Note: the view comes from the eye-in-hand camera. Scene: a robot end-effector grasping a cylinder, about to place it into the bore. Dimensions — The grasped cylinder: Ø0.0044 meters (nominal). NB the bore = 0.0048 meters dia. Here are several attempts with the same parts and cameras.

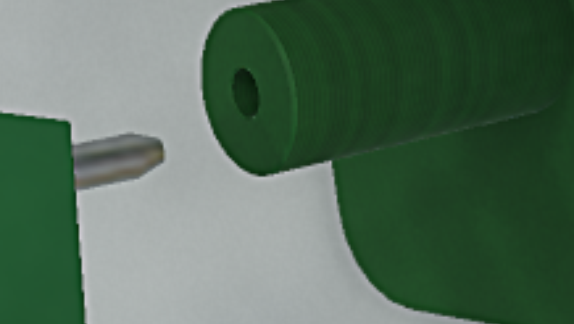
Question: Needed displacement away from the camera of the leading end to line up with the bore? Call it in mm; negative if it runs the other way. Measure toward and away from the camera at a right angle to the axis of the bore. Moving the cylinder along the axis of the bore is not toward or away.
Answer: +1
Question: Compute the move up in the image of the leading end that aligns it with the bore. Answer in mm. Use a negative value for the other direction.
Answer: +4

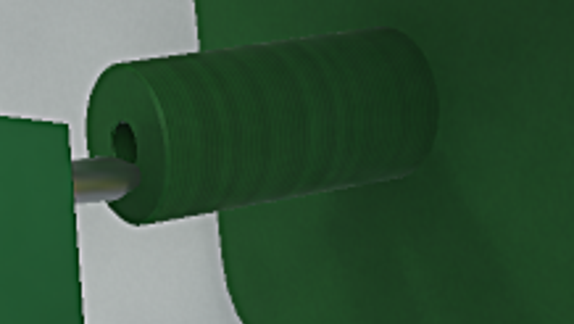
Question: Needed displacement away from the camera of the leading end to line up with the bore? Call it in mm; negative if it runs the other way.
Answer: +2
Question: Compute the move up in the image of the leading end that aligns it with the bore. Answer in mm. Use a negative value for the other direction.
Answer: +3

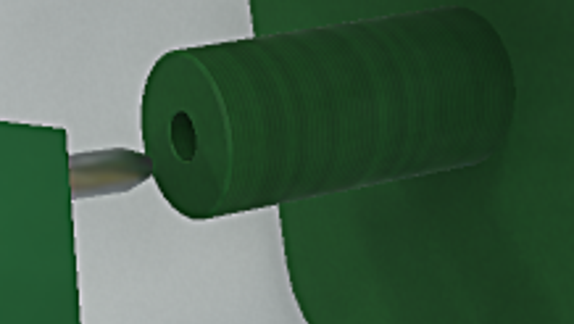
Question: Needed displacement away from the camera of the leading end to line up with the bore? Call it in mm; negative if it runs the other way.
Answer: -3
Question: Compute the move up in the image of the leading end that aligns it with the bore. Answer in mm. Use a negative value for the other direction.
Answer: +2

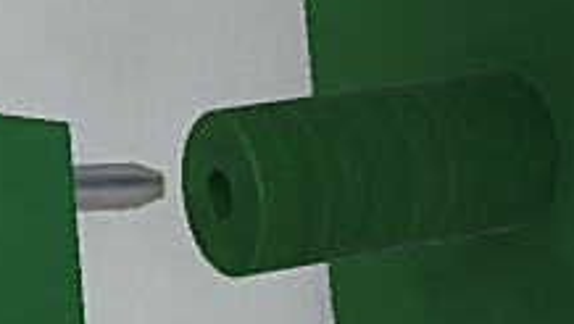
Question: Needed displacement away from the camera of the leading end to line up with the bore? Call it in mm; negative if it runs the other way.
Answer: +4
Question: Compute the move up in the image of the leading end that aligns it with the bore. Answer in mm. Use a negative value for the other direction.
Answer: -2

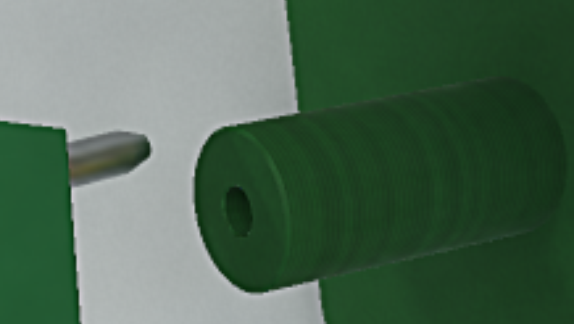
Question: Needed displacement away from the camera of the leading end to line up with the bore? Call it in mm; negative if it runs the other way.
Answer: -4
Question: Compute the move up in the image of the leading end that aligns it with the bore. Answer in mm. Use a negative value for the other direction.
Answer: -8

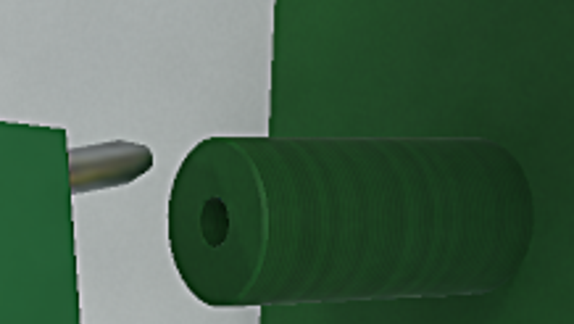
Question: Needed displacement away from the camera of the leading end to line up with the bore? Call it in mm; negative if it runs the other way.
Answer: -4
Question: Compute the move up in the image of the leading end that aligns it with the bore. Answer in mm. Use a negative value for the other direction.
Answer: -6

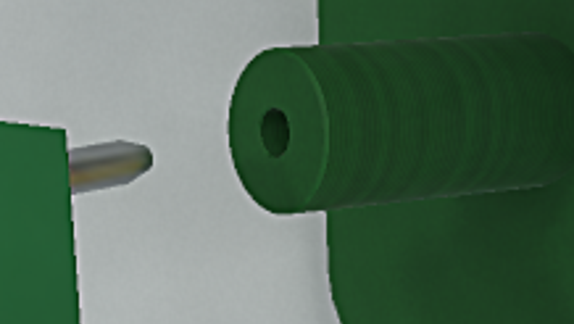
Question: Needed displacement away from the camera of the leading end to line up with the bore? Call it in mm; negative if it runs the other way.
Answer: -2
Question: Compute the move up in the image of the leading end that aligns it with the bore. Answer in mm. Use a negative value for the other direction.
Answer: +1

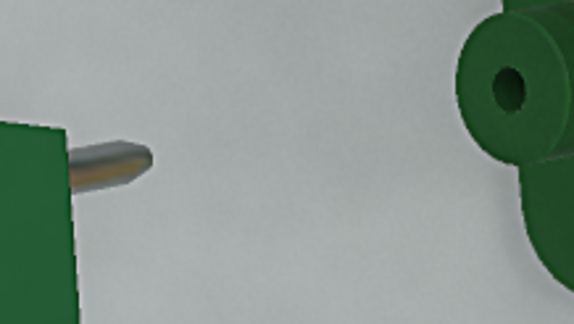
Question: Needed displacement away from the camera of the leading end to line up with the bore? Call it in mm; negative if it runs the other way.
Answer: 0
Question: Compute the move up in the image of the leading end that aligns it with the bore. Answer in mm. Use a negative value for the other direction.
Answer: 0
